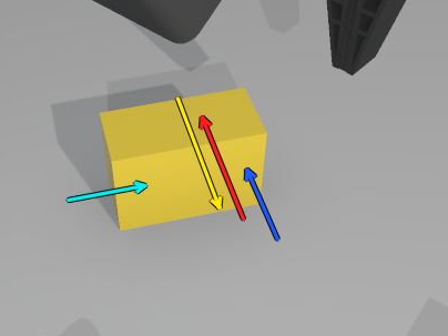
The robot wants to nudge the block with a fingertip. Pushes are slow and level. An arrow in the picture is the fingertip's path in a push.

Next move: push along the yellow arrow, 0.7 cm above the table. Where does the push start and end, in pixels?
From (177, 98) to (219, 207)

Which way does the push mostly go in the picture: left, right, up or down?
down

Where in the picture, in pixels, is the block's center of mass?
(181, 159)

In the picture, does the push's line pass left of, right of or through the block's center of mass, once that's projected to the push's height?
Right of it

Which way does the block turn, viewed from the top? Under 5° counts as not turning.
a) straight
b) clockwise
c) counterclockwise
b
